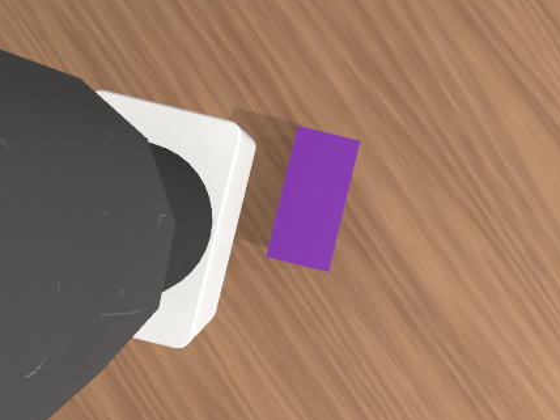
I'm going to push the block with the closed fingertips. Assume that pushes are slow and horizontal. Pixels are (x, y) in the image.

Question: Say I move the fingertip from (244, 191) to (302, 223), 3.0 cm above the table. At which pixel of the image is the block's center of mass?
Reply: (313, 199)

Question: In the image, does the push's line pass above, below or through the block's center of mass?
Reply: Below it

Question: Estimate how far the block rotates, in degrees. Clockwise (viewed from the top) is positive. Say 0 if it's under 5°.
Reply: -28
